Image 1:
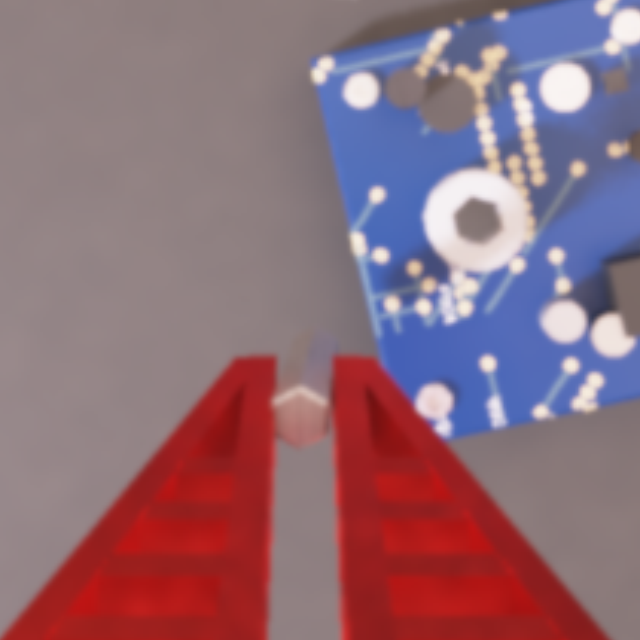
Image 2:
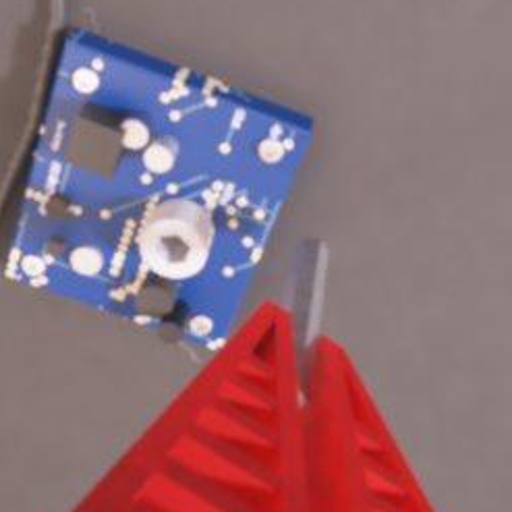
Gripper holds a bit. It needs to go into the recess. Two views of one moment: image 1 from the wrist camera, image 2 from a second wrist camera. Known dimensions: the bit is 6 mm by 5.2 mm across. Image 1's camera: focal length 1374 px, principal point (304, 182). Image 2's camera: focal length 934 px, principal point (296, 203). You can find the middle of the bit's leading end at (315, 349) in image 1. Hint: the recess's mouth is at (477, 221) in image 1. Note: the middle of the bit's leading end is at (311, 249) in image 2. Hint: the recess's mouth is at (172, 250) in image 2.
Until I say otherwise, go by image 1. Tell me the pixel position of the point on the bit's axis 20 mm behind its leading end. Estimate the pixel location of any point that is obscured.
(308, 378)

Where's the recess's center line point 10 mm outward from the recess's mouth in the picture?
(484, 227)

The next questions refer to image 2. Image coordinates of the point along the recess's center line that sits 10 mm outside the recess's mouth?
(160, 279)

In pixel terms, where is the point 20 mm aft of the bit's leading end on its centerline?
(301, 312)

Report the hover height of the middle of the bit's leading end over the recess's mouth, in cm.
0.1

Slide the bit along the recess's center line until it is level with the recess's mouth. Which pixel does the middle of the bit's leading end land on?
(311, 246)

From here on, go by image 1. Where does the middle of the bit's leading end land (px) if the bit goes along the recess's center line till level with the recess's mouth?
(315, 347)

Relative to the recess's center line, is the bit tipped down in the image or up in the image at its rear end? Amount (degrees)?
0°

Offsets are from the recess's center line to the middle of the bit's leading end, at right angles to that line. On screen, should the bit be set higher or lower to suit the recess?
higher

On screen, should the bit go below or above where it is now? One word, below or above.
above

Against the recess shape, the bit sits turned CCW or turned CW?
CW

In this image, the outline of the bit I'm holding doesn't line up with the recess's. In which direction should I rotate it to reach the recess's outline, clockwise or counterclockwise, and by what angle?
Counterclockwise, 14°.

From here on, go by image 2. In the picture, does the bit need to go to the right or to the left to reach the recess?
It needs to go to the left.

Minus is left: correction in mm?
-24 mm
